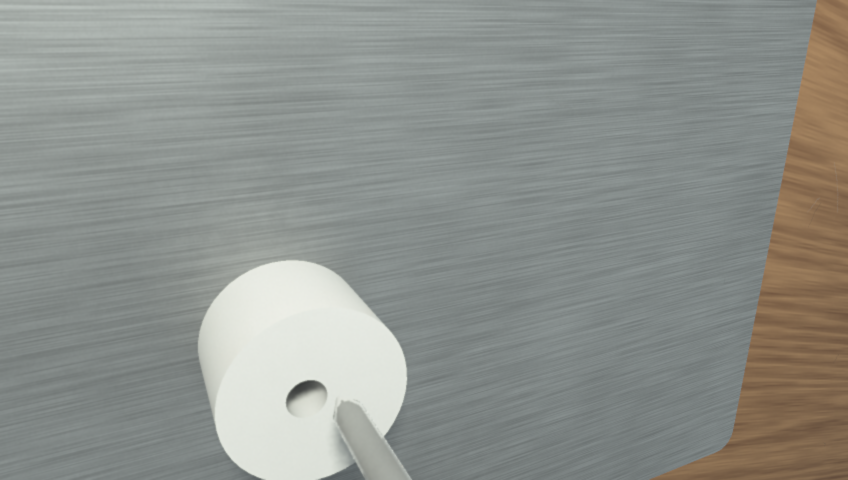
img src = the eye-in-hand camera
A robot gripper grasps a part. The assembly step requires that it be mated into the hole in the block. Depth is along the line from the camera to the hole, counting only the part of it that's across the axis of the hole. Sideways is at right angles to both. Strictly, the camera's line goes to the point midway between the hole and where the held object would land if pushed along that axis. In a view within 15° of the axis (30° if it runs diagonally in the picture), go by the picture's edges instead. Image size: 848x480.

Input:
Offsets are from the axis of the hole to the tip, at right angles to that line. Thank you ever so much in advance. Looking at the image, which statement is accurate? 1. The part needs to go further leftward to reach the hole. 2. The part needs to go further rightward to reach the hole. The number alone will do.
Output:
1
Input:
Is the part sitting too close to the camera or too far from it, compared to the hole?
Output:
Too close
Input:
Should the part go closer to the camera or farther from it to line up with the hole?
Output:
Farther
